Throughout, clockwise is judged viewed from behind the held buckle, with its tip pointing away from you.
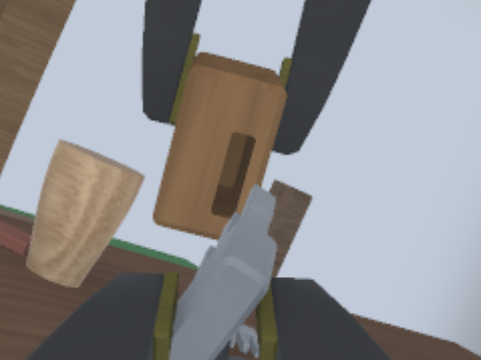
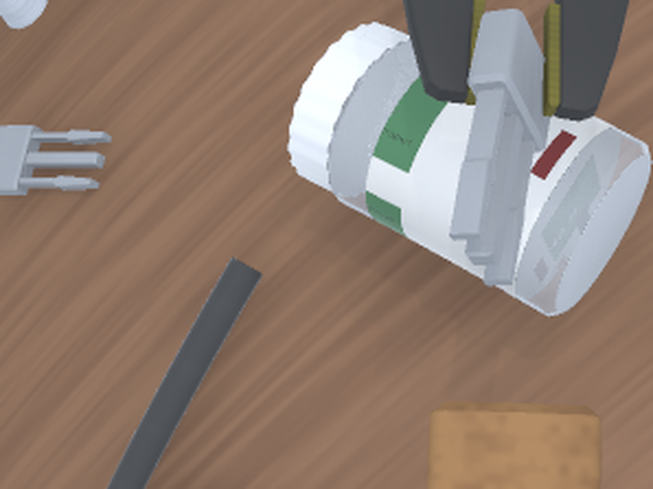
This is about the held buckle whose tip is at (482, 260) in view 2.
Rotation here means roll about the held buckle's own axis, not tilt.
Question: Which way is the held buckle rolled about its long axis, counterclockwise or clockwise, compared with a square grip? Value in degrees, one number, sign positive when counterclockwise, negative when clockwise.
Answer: -32

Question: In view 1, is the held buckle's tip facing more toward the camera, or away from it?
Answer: Away
